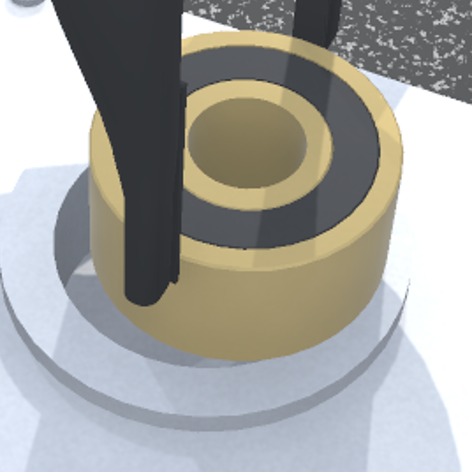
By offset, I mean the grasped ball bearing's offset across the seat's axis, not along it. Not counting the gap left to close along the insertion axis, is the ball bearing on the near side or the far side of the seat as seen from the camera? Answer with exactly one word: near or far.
far

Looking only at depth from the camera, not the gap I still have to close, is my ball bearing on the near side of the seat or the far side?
It's on the far side.

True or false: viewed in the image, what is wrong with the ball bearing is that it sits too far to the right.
True

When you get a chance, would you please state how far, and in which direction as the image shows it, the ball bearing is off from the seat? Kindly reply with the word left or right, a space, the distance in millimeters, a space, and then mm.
right 3.8 mm
